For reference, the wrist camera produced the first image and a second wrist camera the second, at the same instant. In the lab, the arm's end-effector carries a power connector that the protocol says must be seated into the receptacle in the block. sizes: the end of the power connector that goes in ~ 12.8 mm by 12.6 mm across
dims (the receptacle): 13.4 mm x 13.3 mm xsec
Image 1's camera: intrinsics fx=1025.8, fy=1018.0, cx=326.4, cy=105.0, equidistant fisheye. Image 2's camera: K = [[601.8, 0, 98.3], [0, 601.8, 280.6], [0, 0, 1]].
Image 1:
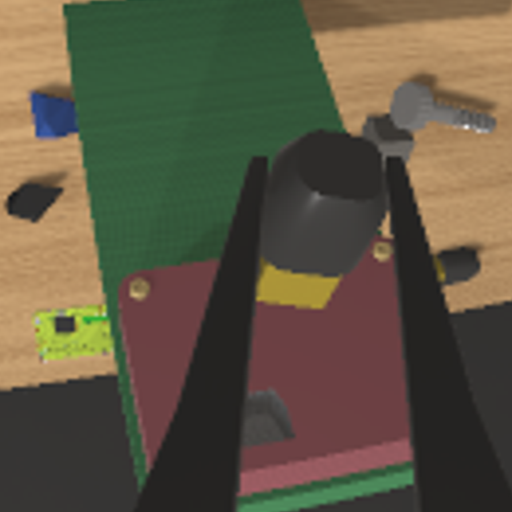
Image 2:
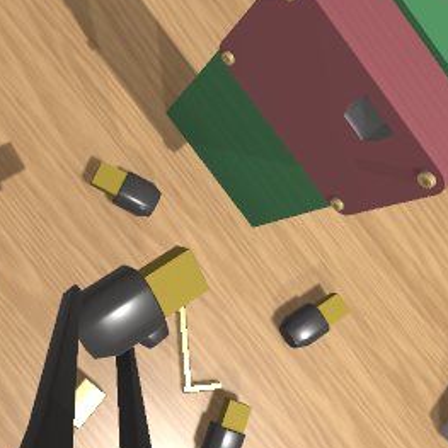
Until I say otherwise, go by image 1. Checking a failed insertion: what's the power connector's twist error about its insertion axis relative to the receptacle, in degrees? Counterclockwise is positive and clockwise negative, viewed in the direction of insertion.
-15°

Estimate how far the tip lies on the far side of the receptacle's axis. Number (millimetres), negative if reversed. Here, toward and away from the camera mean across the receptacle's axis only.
0.8

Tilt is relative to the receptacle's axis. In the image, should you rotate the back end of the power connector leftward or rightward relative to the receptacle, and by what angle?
Leftward, 8°

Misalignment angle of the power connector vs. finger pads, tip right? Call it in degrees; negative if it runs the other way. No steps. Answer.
-15

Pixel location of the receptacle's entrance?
(260, 417)

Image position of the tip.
(288, 273)

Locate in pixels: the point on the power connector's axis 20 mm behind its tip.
(315, 216)

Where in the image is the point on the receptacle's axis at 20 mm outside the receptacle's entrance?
(267, 383)

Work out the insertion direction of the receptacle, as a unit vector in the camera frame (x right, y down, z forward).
[-0.13, 0.64, 0.76]

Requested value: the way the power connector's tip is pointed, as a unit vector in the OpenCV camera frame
[-0.25, 0.60, 0.76]

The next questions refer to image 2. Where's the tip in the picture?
(189, 265)

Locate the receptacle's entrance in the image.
(366, 121)

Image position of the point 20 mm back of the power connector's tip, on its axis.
(128, 304)

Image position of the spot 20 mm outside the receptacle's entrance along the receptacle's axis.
(314, 164)

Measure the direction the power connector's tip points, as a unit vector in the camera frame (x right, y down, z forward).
[0.83, -0.52, 0.19]

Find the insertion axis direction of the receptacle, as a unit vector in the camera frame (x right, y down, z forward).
[0.77, -0.62, 0.12]

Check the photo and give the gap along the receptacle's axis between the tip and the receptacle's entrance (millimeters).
65.9 mm

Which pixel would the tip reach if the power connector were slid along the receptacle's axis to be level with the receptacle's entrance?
(364, 121)

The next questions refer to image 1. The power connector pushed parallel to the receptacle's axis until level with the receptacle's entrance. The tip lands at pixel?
(260, 414)

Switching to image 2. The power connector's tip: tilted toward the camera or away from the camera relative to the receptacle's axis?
Away

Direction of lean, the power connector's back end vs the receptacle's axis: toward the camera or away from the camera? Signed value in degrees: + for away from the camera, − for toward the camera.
-5
